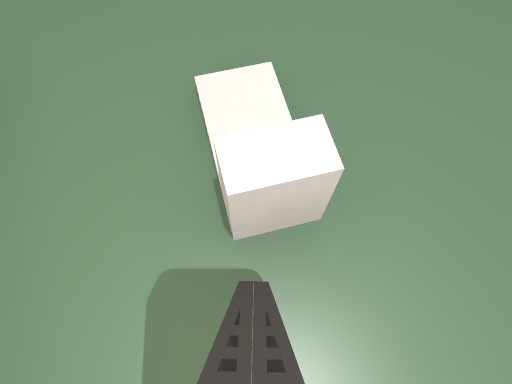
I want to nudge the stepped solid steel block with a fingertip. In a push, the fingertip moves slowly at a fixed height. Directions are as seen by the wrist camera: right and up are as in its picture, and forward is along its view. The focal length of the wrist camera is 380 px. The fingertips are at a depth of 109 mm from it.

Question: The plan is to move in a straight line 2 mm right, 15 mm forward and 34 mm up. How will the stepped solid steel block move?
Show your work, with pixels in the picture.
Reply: The push goes from [253, 290] to [261, 174].
In the picture, it goes mostly up.
The center of mass is at [263, 158]. Projected to the push's height, it's at [264, 129].
The push's line passes through the center of mass.
Pushing up, through the center of mass, slides it with almost no turn.
Answer: It slides along with almost no turn.

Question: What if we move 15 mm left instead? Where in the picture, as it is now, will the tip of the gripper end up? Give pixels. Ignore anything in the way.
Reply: [199, 290]

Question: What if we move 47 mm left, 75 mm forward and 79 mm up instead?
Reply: [157, 86]

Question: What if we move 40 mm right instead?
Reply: [394, 290]

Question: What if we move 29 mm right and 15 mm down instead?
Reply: [355, 343]

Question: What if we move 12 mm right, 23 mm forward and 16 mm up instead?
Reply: [288, 227]

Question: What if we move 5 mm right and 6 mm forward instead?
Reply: [269, 285]
